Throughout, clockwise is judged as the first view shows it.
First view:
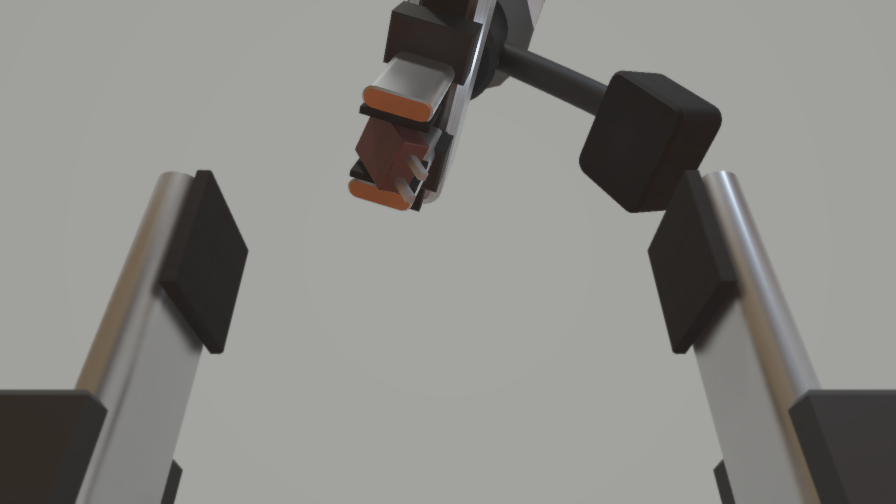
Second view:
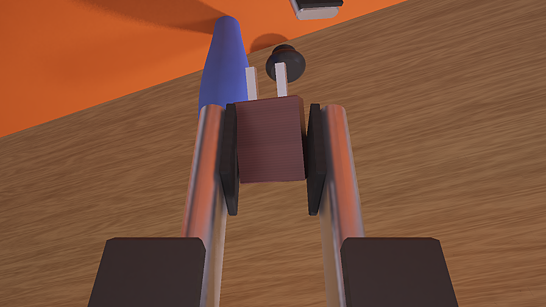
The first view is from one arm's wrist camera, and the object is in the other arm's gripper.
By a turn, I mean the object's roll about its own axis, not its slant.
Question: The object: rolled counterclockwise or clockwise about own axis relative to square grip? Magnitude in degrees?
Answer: Clockwise, 13 degrees
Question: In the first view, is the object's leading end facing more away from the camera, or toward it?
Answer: Toward
